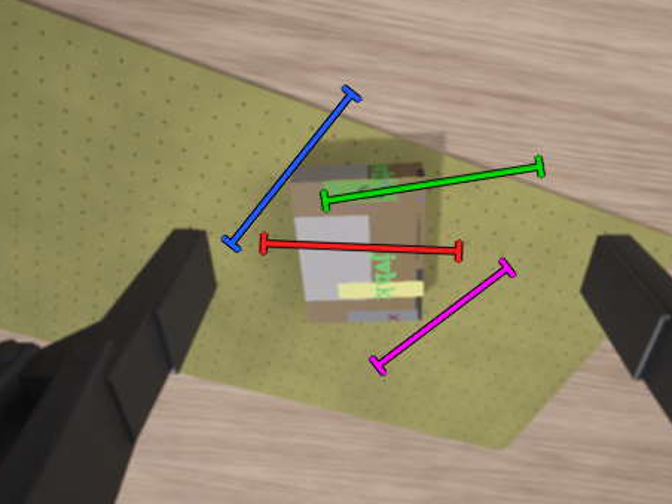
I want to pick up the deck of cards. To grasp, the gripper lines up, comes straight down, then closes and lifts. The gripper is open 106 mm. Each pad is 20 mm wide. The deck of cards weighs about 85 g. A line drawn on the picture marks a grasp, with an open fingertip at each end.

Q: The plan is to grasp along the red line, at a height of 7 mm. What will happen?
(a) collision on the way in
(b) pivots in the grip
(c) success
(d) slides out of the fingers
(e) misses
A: c
